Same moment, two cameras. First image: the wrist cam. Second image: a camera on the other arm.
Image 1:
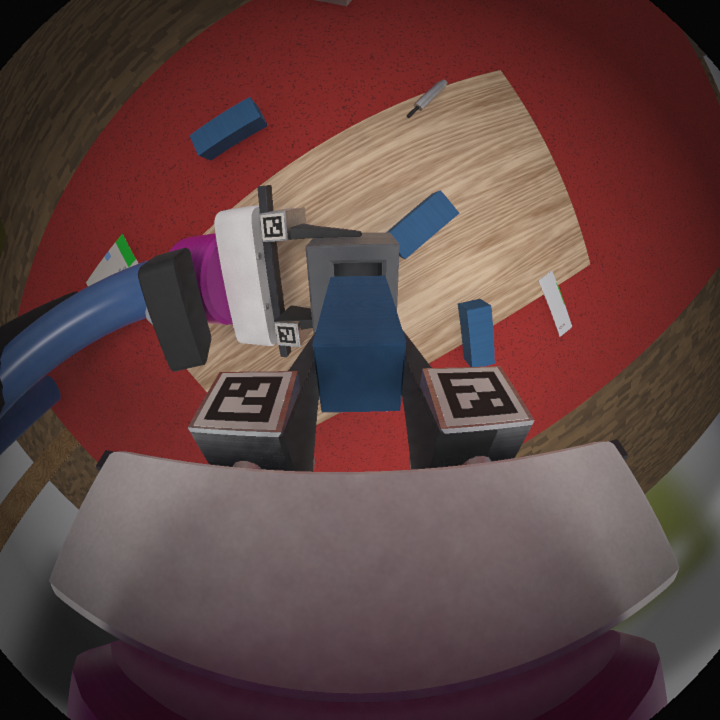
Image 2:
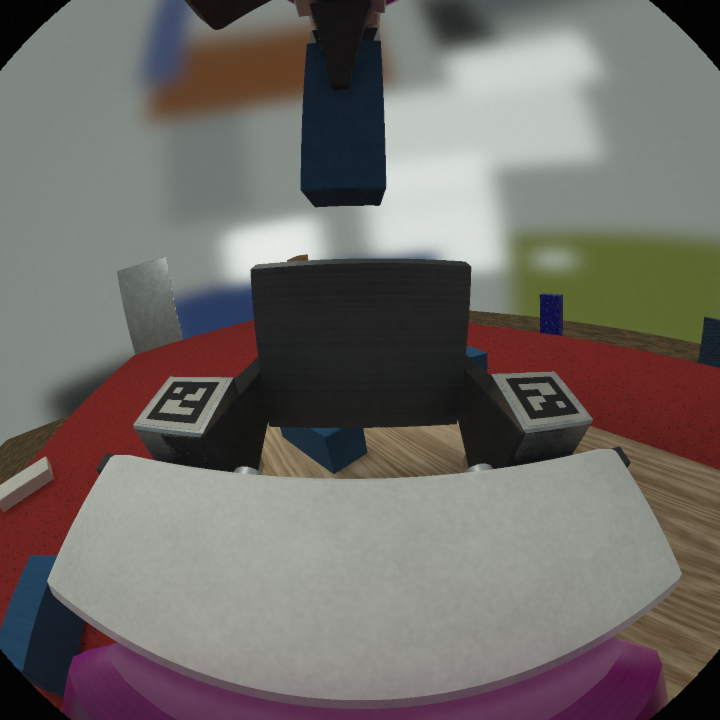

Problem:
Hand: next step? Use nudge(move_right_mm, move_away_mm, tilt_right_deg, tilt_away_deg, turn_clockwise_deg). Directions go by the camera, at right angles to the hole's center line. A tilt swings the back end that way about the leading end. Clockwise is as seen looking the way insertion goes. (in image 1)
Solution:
nudge(0.0, 0.1, 0, 0, 0)
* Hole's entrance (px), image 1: (358, 286)
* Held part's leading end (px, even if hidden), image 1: (358, 300)
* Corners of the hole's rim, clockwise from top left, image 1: (333, 264), (382, 263), (381, 307), (335, 308)
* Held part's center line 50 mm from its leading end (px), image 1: (359, 366)
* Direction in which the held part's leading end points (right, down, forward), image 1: [-0.01, -0.55, 0.83]
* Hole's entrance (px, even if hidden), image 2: (346, 260)
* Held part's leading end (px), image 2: (345, 198)
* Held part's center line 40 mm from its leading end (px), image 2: (345, 94)
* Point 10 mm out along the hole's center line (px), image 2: (346, 229)
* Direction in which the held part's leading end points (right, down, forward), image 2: [0.01, 0.95, 0.32]
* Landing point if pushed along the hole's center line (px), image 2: (346, 260)
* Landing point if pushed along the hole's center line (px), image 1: (358, 286)
